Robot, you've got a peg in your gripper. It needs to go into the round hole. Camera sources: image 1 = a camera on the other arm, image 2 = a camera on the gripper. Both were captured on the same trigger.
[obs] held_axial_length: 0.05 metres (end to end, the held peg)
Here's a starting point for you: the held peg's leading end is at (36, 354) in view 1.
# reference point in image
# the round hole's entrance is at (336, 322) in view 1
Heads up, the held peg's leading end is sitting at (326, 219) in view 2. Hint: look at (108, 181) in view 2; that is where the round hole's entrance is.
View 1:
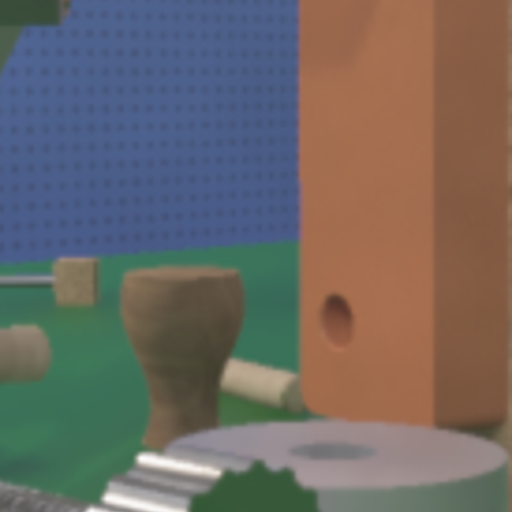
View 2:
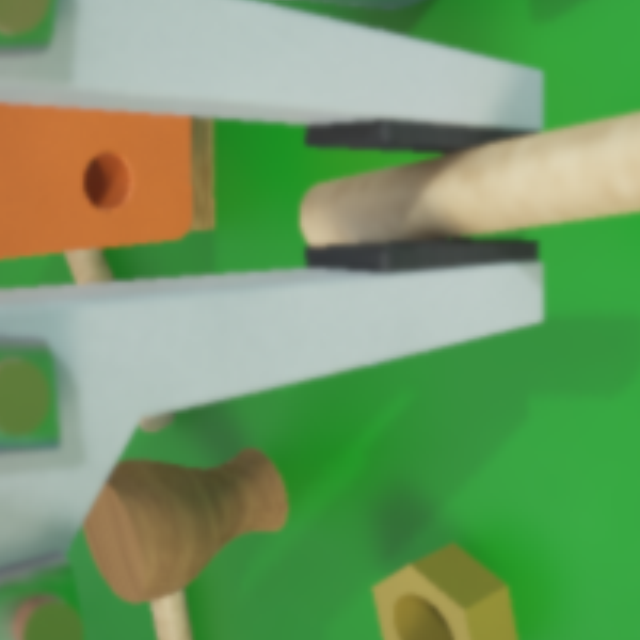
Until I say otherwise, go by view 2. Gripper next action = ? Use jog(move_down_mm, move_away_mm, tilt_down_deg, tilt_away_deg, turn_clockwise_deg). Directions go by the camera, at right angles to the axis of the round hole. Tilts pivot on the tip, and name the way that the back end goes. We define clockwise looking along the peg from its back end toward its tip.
jog(-3.1, -1.6, 9, 4, 0)
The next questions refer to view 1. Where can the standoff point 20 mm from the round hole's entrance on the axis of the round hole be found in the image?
(232, 331)
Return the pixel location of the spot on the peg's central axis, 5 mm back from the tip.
(9, 355)
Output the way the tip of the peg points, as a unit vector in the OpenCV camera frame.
[0.79, -0.01, 0.61]
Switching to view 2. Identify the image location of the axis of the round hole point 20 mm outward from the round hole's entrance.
(172, 184)
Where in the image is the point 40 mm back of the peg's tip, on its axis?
(595, 169)
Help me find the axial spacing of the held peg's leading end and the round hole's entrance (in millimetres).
52.8 mm
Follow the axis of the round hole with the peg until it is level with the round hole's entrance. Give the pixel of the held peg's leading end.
(116, 202)
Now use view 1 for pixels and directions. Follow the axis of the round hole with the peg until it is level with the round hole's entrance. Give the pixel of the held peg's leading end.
(324, 328)
